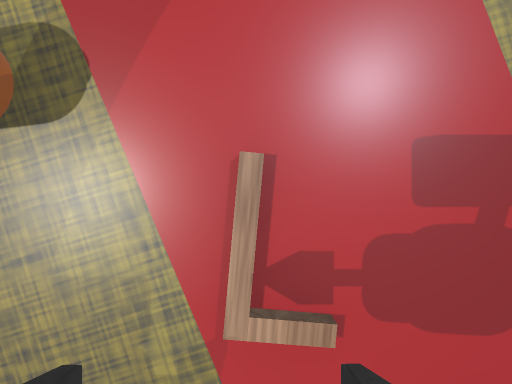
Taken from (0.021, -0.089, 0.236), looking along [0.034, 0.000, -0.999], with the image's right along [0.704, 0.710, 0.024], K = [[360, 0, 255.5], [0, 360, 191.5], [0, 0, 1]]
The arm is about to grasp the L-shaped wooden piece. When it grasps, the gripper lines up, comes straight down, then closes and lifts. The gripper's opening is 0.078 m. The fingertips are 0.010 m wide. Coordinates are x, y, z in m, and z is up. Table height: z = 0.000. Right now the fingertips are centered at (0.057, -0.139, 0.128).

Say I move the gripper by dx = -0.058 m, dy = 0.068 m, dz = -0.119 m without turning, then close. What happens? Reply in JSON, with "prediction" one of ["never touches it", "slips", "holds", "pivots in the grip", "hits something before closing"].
{"prediction": "never touches it"}
